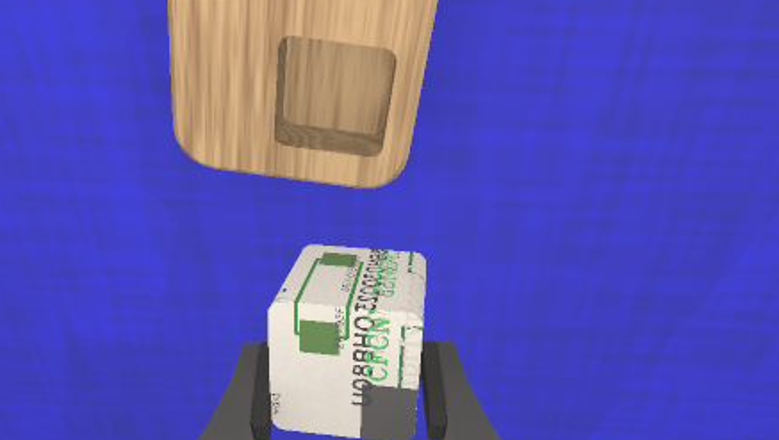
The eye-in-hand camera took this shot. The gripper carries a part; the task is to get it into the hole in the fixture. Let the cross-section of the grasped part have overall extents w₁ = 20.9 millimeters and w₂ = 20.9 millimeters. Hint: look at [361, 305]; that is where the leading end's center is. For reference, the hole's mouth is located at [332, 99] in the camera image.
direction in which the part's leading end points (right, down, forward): [0.14, -0.35, 0.93]

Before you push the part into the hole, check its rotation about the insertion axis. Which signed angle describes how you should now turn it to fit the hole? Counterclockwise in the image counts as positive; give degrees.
-7°

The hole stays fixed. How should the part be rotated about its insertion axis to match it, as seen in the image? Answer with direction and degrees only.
clockwise 7 degrees

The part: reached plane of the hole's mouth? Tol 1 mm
no
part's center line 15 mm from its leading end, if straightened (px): [356, 368]

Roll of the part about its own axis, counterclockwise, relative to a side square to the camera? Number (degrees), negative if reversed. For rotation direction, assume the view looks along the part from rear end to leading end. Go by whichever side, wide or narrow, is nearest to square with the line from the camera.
12
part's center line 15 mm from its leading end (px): [349, 351]

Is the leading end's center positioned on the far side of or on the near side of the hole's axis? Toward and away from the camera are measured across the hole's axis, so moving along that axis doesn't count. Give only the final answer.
far side
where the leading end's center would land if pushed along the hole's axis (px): [367, 216]

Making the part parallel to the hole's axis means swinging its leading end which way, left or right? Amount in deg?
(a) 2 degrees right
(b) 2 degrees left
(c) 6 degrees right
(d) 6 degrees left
d

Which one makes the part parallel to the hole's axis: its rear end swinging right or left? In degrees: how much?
6 degrees right
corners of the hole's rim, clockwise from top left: [279, 33], [398, 50], [381, 158], [273, 144]
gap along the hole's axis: 29.5 mm

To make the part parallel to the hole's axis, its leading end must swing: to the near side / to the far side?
near side

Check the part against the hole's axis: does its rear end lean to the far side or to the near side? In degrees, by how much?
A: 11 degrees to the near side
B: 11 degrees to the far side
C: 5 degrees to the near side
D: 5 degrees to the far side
A

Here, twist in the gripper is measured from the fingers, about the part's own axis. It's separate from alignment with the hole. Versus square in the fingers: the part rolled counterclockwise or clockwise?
clockwise
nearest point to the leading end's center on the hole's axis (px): [315, 169]
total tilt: 13 degrees
